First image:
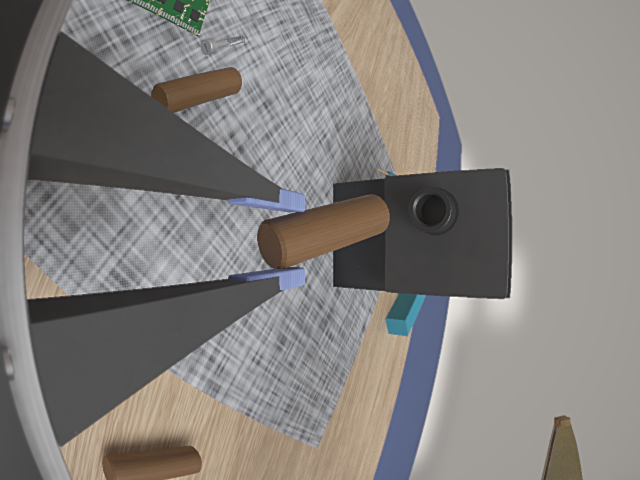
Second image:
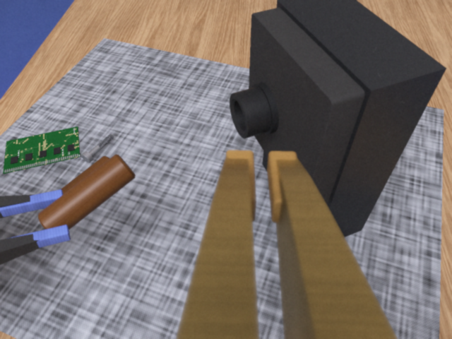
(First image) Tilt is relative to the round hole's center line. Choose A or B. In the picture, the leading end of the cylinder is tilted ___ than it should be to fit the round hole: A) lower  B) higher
B

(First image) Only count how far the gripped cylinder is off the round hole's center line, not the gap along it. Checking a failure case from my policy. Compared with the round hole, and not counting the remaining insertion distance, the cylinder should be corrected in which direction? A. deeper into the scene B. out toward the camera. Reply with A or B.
B

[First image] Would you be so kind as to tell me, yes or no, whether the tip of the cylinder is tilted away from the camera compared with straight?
No

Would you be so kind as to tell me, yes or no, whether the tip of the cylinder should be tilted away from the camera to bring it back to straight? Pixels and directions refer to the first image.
Yes

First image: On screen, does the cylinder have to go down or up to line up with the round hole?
Up

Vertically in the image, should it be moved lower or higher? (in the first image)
Higher

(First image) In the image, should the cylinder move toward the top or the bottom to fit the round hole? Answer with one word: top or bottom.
top
